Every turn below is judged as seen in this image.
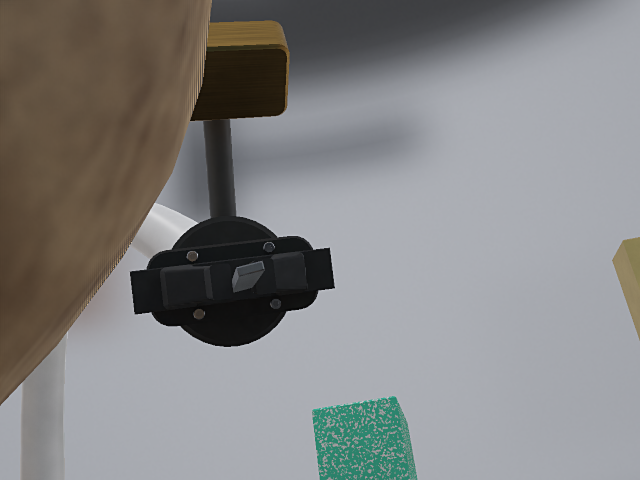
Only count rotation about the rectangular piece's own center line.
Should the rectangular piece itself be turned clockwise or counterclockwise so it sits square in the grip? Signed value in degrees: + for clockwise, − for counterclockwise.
8
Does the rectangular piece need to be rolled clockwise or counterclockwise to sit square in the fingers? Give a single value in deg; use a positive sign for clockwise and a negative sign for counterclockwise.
8
